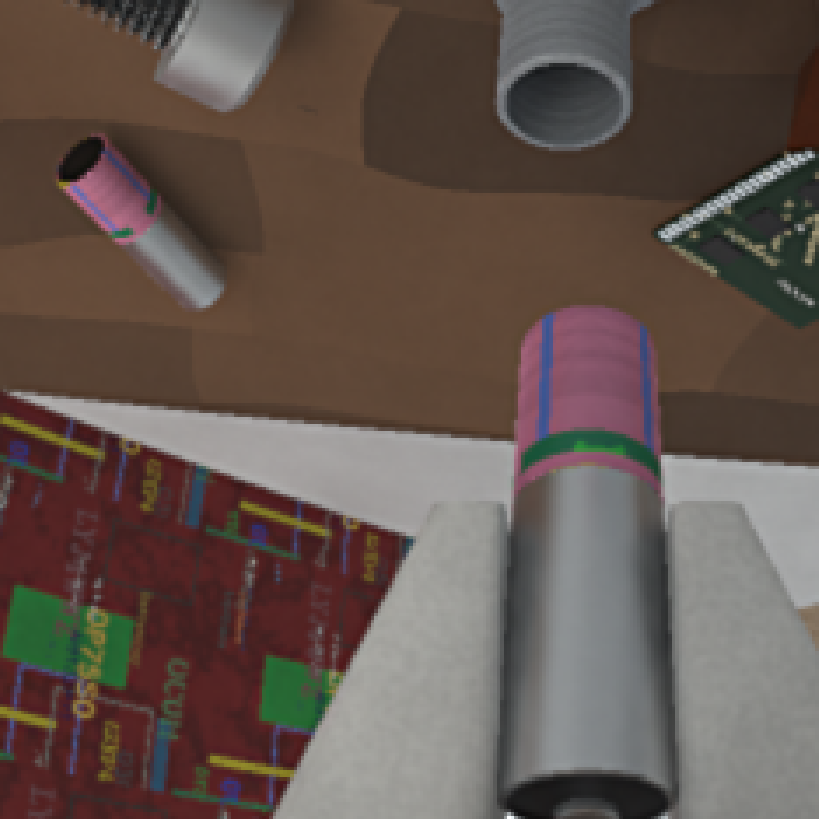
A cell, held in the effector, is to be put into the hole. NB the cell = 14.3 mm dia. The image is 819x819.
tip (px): (588, 352)
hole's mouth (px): (564, 105)
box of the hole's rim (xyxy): [505, 62, 623, 145]
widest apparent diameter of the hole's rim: 118 px
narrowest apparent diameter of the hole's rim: 82 px
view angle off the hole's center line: 45 deg
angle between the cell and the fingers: 13 deg
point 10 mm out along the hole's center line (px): (563, 163)
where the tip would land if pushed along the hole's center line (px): (588, 104)
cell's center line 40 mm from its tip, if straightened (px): (588, 727)

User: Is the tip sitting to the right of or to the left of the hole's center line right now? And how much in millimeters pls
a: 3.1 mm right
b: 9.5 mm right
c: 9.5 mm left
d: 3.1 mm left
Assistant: a

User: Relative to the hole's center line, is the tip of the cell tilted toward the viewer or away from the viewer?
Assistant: away

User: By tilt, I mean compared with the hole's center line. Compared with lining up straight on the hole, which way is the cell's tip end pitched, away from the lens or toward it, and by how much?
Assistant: Away from the lens, 13°

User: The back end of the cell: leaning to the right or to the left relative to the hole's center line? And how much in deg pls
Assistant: 0 deg
